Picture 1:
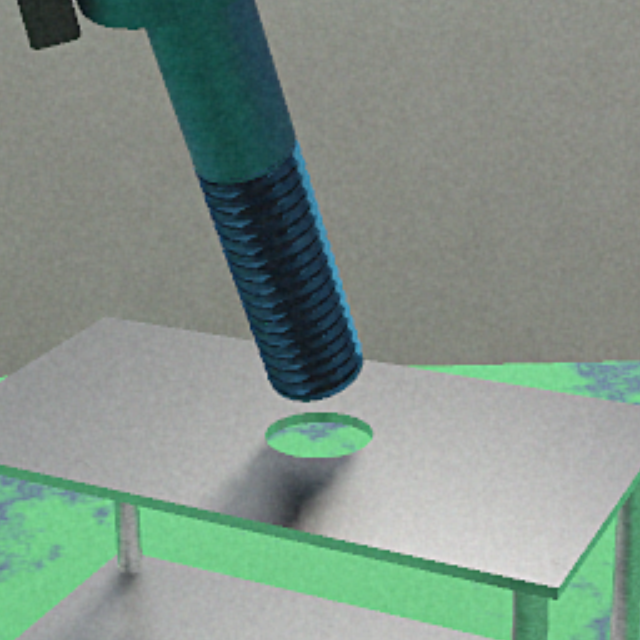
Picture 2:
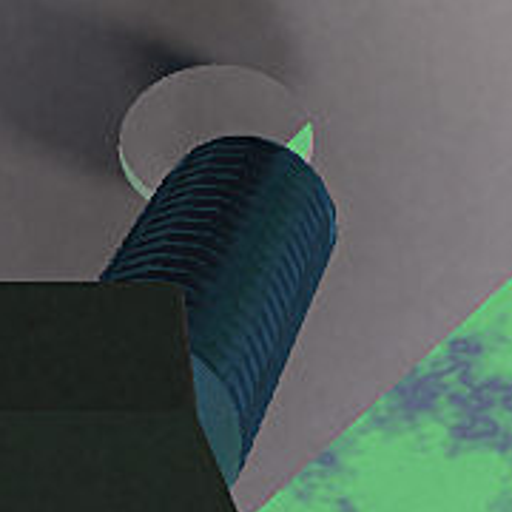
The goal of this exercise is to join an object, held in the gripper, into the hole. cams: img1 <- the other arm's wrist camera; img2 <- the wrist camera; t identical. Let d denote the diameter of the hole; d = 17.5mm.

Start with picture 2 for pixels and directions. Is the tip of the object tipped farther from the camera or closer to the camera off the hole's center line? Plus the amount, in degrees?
farther, 18°

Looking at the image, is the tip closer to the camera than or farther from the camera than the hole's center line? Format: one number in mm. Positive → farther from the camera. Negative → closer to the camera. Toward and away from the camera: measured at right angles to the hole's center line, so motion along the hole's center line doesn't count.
+0.6

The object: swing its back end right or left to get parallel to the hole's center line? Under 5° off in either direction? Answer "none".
right

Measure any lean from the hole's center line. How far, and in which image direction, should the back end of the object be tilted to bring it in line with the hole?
13° to the right
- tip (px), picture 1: [317, 371]
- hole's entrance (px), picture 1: [319, 434]
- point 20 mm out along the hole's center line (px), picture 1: [316, 318]
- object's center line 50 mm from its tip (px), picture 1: [232, 111]
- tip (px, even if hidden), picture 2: [247, 217]
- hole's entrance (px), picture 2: [215, 144]
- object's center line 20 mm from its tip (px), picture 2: [200, 306]
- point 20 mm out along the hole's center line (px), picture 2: [225, 287]
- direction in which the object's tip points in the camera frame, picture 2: [0.27, -0.26, 0.93]
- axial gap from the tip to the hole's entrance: 10.1 mm
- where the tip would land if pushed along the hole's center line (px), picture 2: [241, 148]
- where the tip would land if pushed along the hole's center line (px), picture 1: [318, 428]
